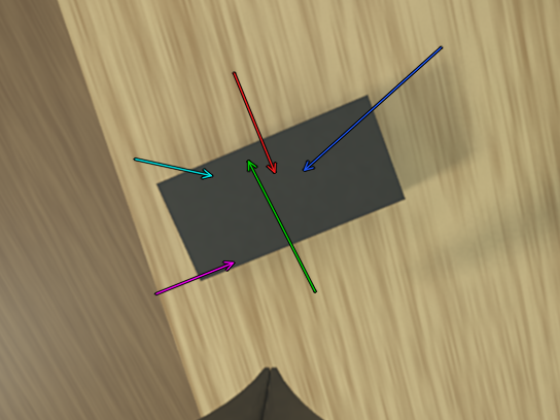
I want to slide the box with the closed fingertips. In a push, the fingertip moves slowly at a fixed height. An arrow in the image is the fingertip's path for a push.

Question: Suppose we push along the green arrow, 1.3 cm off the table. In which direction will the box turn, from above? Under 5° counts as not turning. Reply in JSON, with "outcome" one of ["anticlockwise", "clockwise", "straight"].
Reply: {"outcome": "clockwise"}
